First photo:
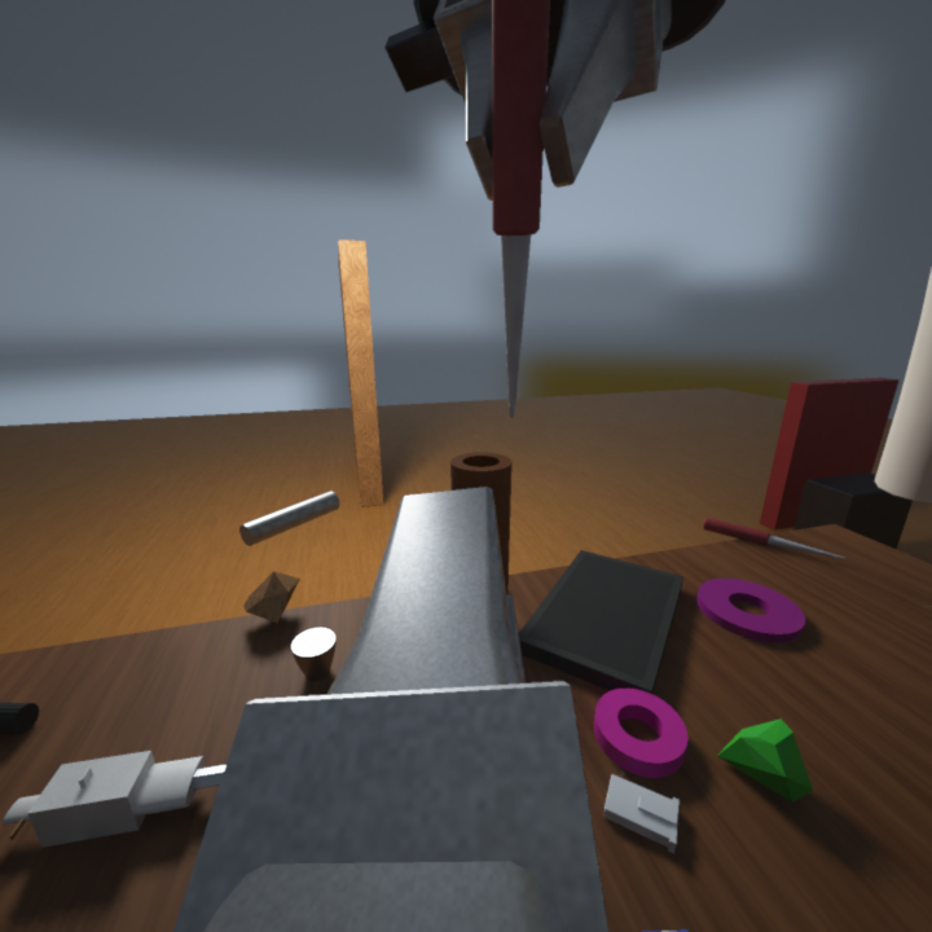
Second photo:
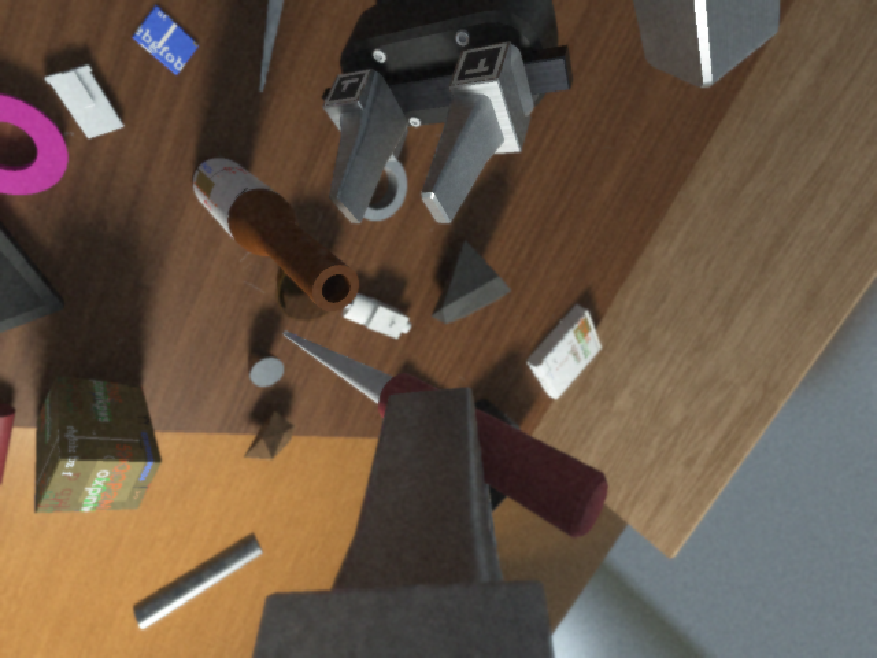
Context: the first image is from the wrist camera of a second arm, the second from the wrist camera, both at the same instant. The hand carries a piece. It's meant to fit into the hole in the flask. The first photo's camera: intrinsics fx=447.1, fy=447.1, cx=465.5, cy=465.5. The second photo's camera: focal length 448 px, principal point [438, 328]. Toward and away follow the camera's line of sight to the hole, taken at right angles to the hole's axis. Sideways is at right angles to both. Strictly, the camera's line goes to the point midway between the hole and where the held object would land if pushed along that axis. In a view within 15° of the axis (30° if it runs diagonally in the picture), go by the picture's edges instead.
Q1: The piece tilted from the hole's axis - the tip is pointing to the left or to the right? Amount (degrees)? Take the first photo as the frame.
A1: 1 degree right
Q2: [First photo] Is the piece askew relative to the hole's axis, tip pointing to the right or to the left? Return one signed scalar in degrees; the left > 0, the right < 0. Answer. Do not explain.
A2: -1
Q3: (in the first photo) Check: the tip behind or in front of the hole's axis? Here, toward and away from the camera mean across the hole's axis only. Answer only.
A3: Behind
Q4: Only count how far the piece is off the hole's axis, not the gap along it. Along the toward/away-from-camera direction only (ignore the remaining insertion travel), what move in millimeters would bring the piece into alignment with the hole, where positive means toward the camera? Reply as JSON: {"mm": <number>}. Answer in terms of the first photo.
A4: {"mm": 19.1}
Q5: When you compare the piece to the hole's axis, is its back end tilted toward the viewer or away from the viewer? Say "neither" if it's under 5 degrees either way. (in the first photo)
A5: Toward
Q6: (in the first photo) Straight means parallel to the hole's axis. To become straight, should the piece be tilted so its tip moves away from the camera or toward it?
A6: It should be tilted so its tip moves toward the camera.
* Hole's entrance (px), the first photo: [481, 461]
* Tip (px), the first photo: [512, 416]
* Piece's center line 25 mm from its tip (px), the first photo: [513, 330]
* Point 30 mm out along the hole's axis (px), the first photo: [481, 341]
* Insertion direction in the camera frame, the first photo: [0.00, 0.95, 0.32]
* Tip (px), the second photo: [285, 333]
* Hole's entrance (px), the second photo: [336, 288]
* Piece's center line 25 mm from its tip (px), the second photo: [335, 361]
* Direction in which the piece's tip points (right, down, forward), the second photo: [-0.72, -0.28, 0.63]
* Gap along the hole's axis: 7.7 mm
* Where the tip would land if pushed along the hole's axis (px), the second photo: [276, 321]
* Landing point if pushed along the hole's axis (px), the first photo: [511, 442]
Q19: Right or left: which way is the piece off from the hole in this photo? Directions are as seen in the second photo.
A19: It's off to the left.
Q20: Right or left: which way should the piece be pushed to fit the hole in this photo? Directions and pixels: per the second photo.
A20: It should be pushed to the right.
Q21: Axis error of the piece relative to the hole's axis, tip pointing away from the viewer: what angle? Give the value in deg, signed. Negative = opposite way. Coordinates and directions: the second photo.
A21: 1
